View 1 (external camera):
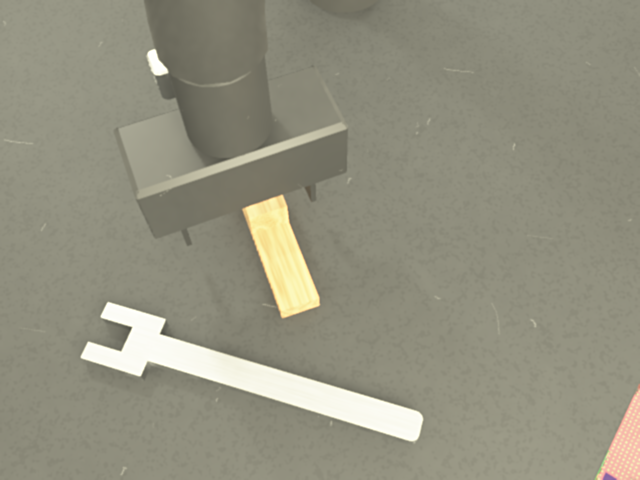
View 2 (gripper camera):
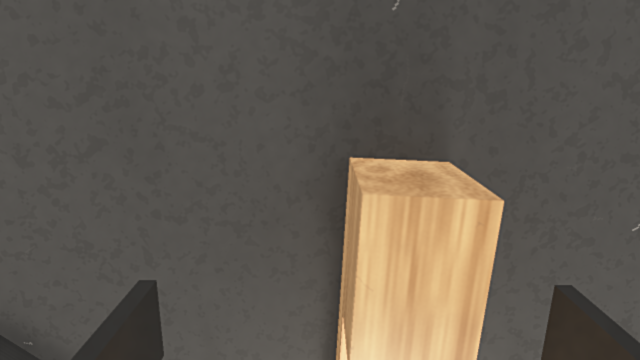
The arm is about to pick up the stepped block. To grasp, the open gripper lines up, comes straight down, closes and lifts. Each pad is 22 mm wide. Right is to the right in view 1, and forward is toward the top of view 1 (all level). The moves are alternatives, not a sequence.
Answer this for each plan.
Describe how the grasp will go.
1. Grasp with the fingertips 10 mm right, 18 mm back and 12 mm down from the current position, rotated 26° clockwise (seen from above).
It slips out as the fingers close.
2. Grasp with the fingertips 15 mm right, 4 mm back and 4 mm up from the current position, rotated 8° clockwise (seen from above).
It's held firmly, and lifts cleanly.
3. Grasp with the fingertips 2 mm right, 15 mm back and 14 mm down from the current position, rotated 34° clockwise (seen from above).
It slips out as the fingers close.
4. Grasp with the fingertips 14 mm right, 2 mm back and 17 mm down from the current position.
It's held firmly, and lifts cleanly.
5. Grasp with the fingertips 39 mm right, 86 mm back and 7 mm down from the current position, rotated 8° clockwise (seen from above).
The fingers miss it, and close on air.
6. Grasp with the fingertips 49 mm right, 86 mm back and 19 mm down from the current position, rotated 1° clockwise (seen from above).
The fingers miss it, and close on air.
